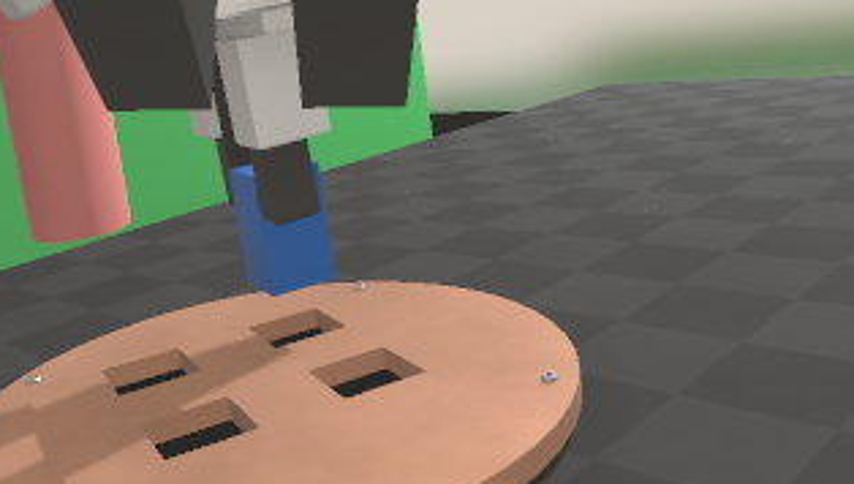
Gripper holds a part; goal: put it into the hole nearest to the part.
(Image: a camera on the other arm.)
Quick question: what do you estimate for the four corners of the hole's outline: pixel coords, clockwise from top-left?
[247, 327], [315, 308], [347, 326], [275, 348]
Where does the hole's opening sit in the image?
[296, 327]
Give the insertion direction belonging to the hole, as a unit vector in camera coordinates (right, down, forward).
[0.14, 0.97, 0.18]
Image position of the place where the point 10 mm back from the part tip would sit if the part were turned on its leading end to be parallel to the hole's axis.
[287, 252]
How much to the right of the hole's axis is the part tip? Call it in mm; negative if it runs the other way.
+0.9
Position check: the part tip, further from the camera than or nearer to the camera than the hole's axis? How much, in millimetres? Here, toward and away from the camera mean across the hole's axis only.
Can't tell exactly from this view: probably between 11.0 mm nearer and 1.0 mm further. A closer look or another angle would help.
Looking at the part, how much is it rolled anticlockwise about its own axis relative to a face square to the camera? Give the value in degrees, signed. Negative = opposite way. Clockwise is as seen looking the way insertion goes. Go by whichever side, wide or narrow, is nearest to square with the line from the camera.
+20
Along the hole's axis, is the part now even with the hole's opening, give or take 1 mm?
no
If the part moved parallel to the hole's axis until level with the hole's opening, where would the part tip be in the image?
[299, 327]
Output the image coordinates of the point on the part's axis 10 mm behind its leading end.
[287, 252]
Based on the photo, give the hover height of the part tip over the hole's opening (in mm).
17.2 mm
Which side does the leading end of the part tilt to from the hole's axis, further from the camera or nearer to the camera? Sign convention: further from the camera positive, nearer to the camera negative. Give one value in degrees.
0
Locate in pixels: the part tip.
[291, 280]
